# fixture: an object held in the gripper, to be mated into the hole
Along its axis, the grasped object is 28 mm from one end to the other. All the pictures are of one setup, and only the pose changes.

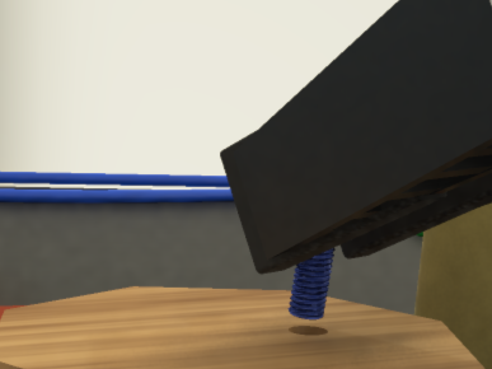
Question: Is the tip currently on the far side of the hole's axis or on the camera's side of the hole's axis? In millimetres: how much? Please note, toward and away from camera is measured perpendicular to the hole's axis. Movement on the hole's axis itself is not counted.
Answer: Camera's side, 2.0 mm
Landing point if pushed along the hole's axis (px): (304, 333)

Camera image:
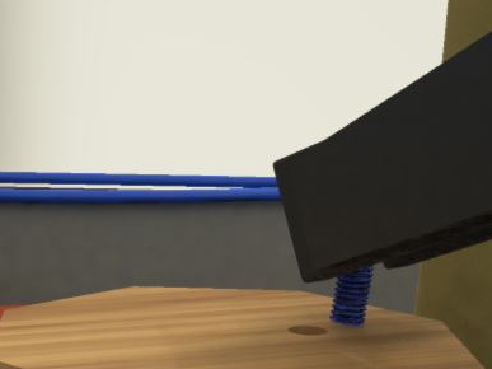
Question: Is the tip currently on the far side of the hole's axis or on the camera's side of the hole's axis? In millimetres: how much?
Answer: Far side, 3.7 mm
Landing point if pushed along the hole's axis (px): (346, 327)
